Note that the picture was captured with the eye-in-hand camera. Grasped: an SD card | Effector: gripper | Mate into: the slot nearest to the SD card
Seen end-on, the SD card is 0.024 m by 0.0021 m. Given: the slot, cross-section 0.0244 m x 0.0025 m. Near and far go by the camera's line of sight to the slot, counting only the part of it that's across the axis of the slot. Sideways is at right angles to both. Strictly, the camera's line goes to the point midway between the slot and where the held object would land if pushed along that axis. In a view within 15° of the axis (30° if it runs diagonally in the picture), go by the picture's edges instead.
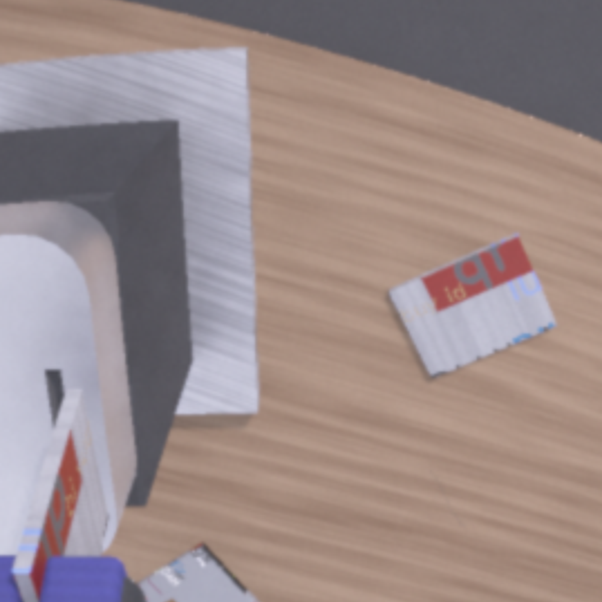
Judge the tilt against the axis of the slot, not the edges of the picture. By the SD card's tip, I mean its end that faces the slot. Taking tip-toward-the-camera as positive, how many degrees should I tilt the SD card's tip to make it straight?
-11 degrees
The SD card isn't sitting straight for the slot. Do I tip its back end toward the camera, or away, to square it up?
Toward
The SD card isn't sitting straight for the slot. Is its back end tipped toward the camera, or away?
Away
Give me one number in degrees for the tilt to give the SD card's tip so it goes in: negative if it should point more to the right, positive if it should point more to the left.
-7°
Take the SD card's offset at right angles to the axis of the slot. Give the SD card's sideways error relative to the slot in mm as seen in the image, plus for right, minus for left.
+4 mm
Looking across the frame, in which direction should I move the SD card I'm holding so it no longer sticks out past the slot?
To the left.
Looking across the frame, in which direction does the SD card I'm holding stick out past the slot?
To the right.
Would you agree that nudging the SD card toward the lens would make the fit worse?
Yes
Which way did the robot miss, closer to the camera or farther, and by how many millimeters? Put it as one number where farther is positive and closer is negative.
-6 mm
